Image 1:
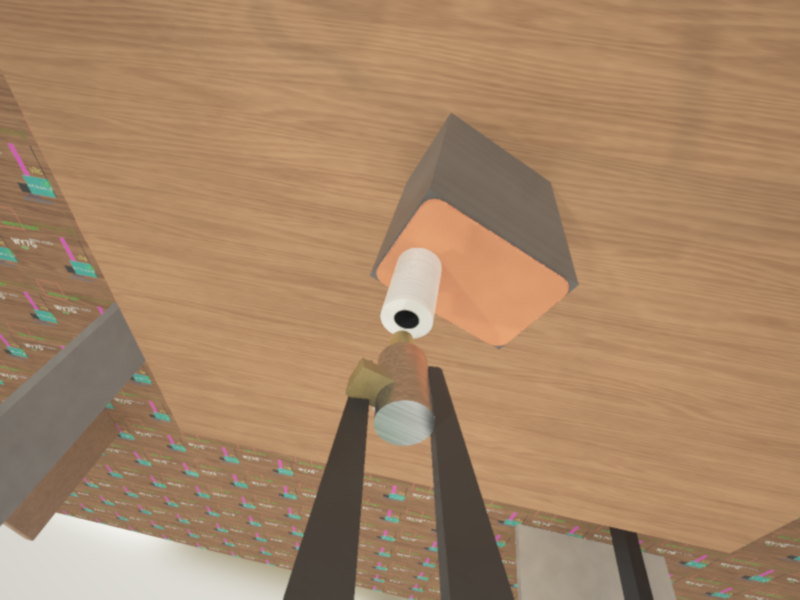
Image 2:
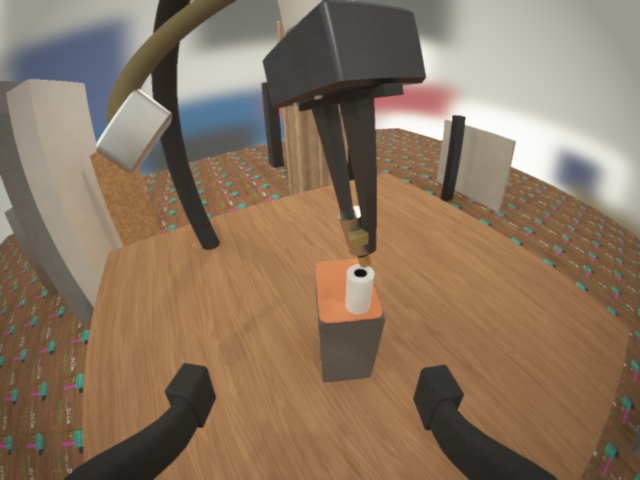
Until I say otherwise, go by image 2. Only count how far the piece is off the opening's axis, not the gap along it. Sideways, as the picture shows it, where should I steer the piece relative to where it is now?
Further left
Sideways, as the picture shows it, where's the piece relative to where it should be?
Too far right
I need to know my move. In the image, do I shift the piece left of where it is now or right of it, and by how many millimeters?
Left of it, 3.5 mm
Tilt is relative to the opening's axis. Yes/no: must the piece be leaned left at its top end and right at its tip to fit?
no
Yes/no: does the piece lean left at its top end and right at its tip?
yes
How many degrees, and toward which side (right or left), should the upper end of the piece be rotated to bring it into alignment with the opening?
16° to the right
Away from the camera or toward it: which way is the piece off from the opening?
away
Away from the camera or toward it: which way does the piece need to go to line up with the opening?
toward
